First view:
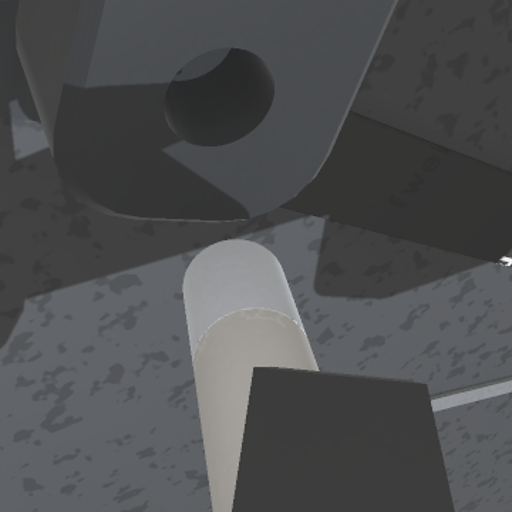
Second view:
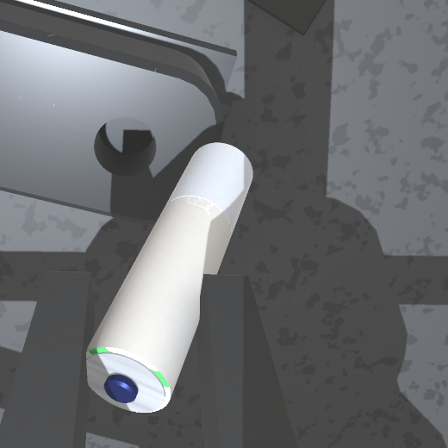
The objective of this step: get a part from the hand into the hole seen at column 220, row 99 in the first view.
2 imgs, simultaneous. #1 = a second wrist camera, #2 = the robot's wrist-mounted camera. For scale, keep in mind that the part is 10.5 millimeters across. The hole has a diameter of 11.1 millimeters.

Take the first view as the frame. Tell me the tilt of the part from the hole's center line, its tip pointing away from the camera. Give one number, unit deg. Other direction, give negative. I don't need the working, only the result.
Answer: +23
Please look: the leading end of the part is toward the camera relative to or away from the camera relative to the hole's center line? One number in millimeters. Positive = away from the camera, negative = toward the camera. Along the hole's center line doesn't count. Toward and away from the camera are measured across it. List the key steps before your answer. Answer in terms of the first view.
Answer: The first view: tip at [234, 285], hole at [220, 99]
The second view: tip at [221, 169], hole at [125, 147]
Let g be the gap along the axis, d the offset away from the first view's camera, and s the offset to the right in the first view
s ≈ -7.0 mm
In the first view it looks 16.8 mm out along the axis: 0.63 g + 0.78 d + 0.05 s = 16.8
In the second view it looks 16.1 mm across the axis (right is positive): 0.87 d - 0.49 s = 16.1
Solving: g = 9.2 mm, d = 14.6 mm
Answer: +14.6
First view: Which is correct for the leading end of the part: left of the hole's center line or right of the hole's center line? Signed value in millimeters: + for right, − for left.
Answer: -7.0
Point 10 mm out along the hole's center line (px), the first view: [254, 163]
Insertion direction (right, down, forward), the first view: [-0.37, -0.72, 0.59]
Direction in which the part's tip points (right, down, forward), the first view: [-0.18, -0.47, 0.86]
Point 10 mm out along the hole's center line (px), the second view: [123, 166]
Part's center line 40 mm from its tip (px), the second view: [136, 355]
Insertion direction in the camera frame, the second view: [0.00, -0.42, 0.91]
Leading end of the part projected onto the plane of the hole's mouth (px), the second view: [215, 151]
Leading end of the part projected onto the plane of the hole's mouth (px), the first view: [206, 226]
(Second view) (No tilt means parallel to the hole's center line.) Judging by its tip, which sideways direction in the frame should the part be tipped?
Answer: Left
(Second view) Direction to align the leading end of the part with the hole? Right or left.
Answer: Left
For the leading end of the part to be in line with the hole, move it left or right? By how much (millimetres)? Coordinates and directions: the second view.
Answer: Left, 15.9 mm
